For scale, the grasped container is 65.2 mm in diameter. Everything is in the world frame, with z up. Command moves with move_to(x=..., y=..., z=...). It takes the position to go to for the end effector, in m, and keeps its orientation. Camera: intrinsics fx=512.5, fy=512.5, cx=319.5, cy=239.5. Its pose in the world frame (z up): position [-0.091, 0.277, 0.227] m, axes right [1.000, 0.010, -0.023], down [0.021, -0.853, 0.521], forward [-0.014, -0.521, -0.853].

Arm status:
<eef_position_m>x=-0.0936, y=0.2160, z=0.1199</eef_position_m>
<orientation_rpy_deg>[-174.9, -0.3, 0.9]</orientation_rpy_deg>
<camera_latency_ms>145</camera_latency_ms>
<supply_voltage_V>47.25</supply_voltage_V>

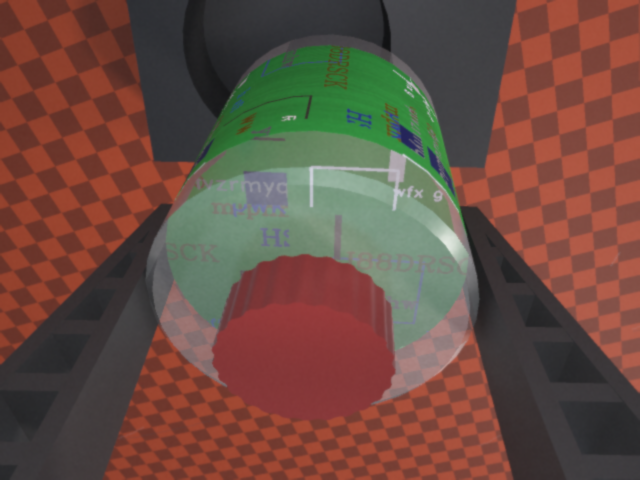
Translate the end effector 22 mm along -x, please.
move_to(x=-0.1156, y=0.2160, z=0.1199)
